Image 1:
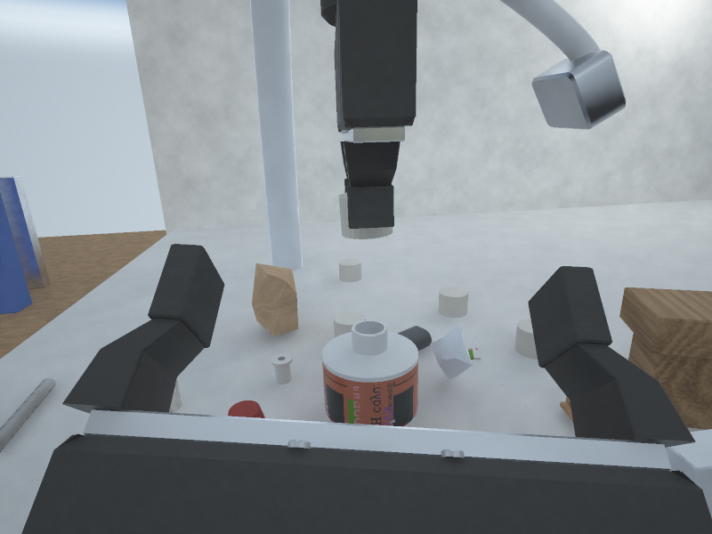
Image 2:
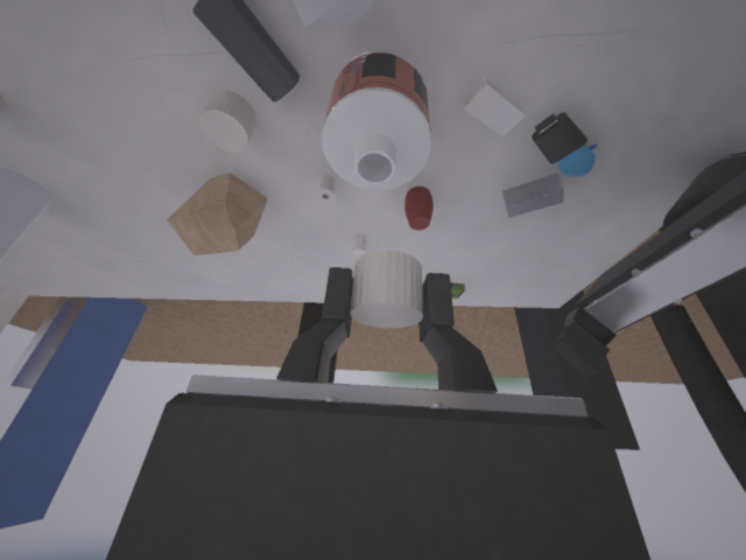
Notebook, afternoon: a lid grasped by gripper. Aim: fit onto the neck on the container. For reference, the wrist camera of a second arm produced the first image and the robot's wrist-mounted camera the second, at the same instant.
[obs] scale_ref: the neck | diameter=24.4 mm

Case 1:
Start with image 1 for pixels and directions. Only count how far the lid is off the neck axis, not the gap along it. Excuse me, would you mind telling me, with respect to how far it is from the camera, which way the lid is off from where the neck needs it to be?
Too near the camera
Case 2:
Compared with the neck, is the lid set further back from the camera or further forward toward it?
Further forward
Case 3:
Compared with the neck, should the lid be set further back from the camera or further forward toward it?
Further back
